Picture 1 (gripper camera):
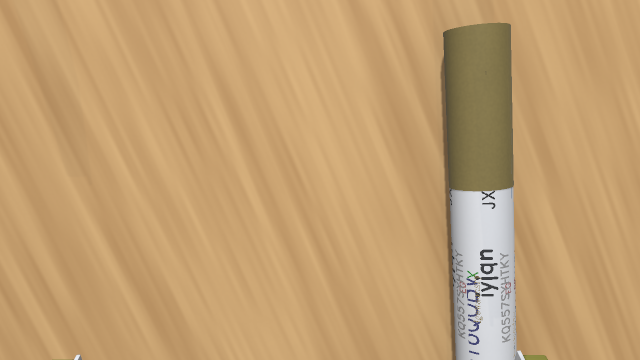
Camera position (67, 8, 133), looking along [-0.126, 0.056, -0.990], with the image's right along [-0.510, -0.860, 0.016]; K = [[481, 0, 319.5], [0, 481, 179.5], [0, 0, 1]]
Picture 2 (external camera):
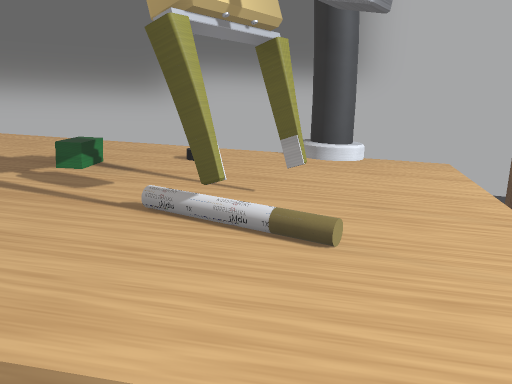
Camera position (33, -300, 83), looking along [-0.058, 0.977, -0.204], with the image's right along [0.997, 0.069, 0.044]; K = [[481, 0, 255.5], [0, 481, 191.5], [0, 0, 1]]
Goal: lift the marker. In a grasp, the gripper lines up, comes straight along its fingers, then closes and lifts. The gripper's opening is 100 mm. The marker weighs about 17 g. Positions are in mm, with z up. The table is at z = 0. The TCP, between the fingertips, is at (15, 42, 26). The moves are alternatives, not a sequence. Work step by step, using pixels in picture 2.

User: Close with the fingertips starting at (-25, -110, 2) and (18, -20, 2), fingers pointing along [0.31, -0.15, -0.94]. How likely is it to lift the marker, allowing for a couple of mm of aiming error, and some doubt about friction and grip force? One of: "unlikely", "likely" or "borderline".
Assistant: Open fingertips: (144, 279) and (258, 228)
Their height above the table: 2 mm
Way in: a finger hits the marker at (243, 203).
Answer: unlikely

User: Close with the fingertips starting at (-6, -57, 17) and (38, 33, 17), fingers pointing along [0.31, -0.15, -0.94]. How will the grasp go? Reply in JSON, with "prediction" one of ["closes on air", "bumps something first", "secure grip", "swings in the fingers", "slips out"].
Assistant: Open fingertips: (209, 218) and (291, 189)
Their height above the table: 17 mm
Way in: clear.
The fingers overlap it by 2 mm from their tips.
They meet a corner or a slope.
That's too steep for friction to hold.
Answer: {"prediction": "slips out"}
